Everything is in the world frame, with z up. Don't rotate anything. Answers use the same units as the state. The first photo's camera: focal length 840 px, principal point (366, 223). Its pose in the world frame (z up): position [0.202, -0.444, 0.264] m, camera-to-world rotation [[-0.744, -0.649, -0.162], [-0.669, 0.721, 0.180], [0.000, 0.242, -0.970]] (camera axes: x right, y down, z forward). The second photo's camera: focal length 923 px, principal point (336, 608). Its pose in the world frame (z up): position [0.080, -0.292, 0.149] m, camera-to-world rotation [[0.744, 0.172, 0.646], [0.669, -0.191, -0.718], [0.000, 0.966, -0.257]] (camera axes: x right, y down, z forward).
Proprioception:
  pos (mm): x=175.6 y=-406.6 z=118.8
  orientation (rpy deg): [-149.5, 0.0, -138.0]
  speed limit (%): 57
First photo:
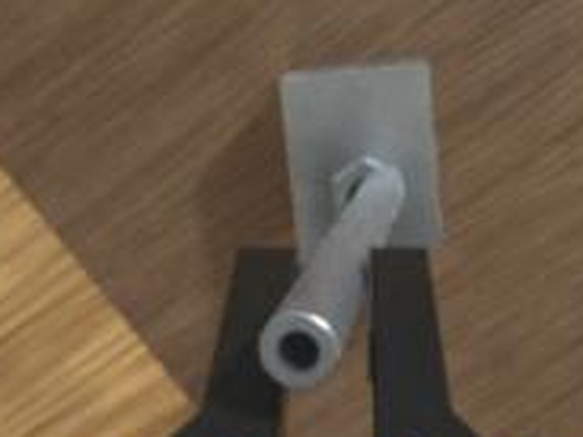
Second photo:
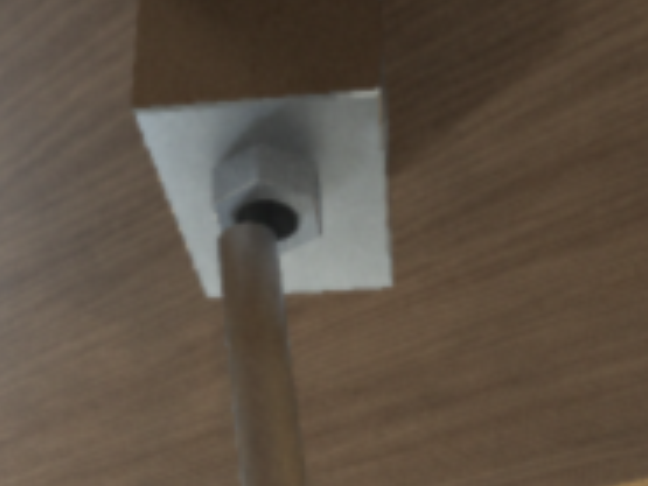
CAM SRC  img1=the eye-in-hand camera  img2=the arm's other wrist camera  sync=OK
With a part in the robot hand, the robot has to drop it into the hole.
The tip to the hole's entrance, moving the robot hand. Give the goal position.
x=176.6 y=-401.5 z=116.6

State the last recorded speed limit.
57%

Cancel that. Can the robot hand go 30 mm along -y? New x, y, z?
x=175.6 y=-436.6 z=118.8
